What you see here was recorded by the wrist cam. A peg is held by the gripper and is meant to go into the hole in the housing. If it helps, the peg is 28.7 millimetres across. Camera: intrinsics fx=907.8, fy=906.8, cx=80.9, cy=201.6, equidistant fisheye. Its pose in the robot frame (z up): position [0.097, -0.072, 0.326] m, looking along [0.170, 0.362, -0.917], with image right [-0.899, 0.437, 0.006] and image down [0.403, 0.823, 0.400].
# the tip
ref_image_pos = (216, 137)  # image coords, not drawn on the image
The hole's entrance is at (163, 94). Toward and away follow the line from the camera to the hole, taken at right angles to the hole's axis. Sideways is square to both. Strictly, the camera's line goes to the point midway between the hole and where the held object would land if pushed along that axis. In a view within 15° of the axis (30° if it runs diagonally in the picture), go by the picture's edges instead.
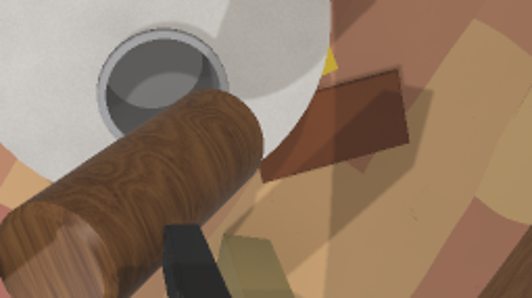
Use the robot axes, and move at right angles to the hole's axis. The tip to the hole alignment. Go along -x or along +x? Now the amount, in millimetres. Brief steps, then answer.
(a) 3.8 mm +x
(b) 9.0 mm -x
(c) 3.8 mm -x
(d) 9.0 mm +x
Move right ≈ -9.8 mm, along [-1.00, 0.07, 0.00]
Move to the far side ≈ -11.3 mm, along [0.07, 1.00, 0.00]
x: -9.8 × -1.0 + -11.3 × 0.07 = 9.0 mm
Answer: d
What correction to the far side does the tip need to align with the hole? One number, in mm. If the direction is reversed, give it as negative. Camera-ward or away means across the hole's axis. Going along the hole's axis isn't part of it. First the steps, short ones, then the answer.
Tip at (216, 137), hole at (163, 94)
Gap along the axis ≈ 16.9 mm
Pushed straight in, it lands at (208, 117)
Its miss has a component of 37.3 px to the far side
Scale that way ≈ 3.29 px/mm
Offset = 37.3 / 3.29 = 11.3 mm
Answer: -11.3
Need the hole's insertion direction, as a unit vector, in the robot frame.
[0.00, 0.00, -1.00]
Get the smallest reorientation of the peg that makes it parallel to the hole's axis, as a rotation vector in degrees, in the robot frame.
[-12, -28, 0]
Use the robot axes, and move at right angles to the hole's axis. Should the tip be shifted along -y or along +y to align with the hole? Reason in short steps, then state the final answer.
Move right ≈ -9.8 mm, along [-1.00, 0.07, 0.00]
Move to the far side ≈ -11.3 mm, along [0.07, 1.00, 0.00]
y: -9.8 × 0.07 + -11.3 × 1.0 = -12.0 mm
Answer: -y
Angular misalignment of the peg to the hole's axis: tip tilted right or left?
right
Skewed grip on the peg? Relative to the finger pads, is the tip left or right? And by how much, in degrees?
right, 31 degrees
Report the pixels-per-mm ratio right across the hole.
3.5
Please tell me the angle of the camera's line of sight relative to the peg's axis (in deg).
29 degrees
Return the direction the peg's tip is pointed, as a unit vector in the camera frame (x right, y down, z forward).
[0.50, -0.37, 0.78]
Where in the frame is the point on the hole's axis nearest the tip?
(169, 113)
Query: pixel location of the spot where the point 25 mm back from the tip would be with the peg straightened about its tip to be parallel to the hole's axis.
(231, 171)
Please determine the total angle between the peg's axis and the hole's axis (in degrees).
31 degrees
